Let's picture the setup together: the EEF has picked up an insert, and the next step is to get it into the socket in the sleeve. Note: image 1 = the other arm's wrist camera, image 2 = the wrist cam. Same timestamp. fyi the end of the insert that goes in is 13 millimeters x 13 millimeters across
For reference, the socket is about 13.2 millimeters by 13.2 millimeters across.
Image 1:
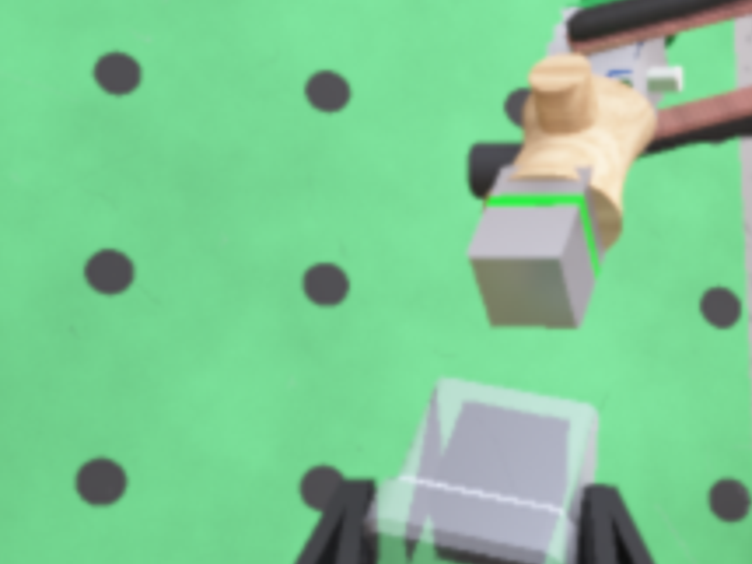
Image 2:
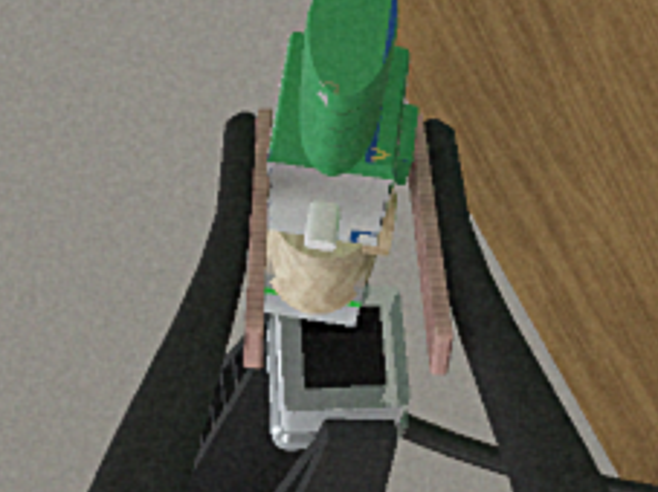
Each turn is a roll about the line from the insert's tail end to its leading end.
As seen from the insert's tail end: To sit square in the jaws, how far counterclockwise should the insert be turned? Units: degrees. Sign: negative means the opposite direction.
7
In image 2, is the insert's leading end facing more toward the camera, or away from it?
away
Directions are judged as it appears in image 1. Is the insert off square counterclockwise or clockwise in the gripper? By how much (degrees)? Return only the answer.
7° counterclockwise
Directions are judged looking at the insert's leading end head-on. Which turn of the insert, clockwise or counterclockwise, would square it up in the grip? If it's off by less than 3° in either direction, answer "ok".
clockwise
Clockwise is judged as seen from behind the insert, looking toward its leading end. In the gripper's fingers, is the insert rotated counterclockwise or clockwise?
clockwise
